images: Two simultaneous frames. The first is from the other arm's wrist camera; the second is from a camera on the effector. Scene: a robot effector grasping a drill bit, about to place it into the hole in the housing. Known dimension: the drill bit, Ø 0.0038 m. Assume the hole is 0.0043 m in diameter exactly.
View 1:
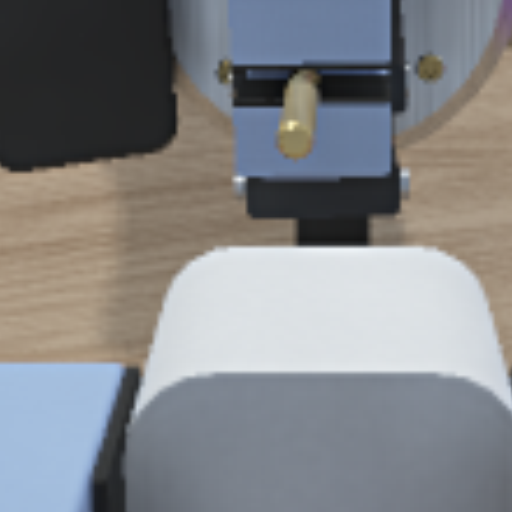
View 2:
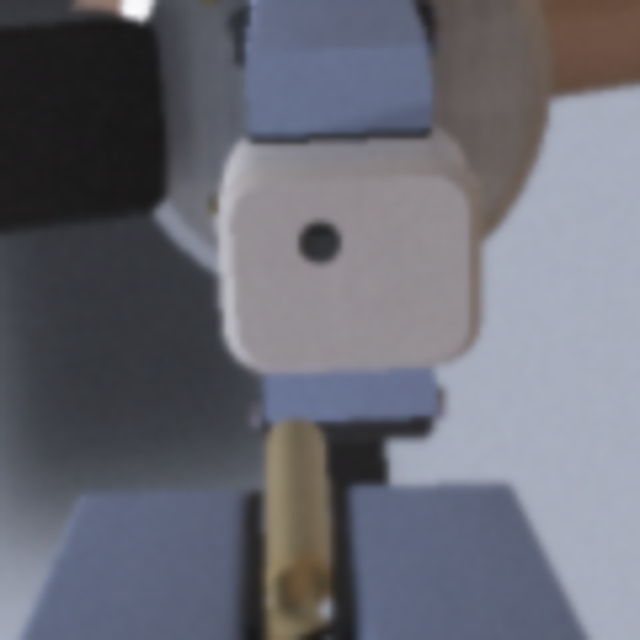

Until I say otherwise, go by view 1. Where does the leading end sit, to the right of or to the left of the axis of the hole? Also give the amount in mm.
left, 0.2 mm

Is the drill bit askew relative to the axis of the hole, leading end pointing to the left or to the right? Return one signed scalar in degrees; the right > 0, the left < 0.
-1

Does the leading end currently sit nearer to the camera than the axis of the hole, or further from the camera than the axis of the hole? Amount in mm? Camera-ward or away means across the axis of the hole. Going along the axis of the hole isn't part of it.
nearer, 1.9 mm
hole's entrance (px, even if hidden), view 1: [279, 385]
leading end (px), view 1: [295, 141]
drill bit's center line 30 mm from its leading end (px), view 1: [303, 84]
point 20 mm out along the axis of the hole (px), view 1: [286, 287]
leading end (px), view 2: [295, 442]
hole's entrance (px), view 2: [319, 242]
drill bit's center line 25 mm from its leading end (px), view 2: [299, 602]
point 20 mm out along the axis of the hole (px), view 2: [321, 294]
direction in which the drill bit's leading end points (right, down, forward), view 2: [-0.02, -0.42, 0.91]
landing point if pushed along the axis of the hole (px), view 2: [299, 243]
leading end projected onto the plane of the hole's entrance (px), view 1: [278, 358]

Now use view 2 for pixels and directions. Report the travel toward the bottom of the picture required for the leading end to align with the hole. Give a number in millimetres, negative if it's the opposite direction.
-0.1
